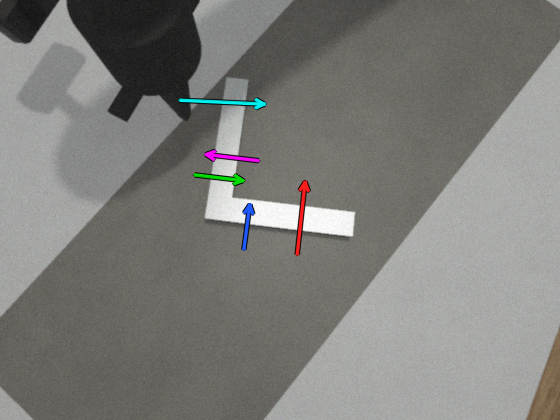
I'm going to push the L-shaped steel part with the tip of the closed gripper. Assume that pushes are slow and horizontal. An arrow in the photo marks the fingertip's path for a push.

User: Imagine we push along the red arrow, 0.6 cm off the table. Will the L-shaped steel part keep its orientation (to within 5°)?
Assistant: No
